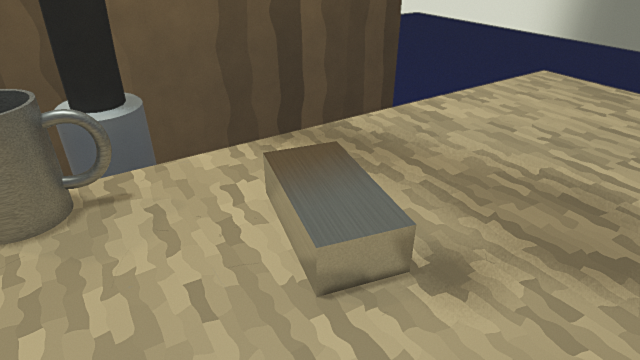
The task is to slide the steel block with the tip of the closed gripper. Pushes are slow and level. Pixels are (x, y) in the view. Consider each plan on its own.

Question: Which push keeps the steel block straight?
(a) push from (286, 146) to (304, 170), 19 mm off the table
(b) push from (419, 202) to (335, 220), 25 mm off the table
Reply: (a)
